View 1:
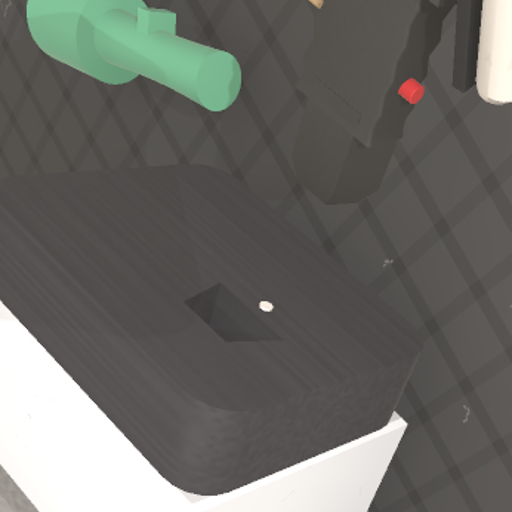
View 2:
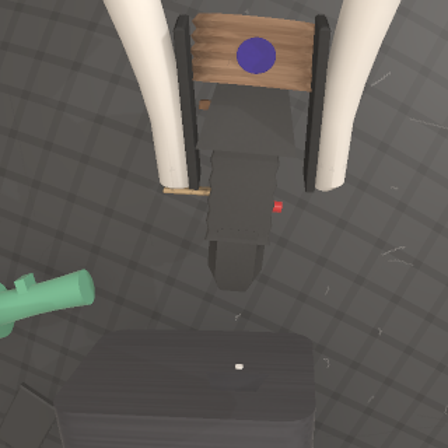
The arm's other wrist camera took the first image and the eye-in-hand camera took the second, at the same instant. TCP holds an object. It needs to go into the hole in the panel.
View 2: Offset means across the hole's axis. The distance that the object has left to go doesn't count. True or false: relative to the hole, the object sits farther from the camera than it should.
True
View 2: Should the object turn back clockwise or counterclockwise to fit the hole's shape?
clockwise
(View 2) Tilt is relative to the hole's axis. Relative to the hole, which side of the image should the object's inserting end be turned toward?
Right
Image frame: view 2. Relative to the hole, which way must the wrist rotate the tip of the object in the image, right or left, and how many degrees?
Right, 5 degrees
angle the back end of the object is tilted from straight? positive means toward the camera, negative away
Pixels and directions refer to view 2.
+8°
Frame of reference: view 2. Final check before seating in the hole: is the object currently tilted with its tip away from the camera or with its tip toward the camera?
It is tilted with its tip 8° away from the camera.
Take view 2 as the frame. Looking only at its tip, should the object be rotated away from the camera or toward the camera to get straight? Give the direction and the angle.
Toward the camera, 8°
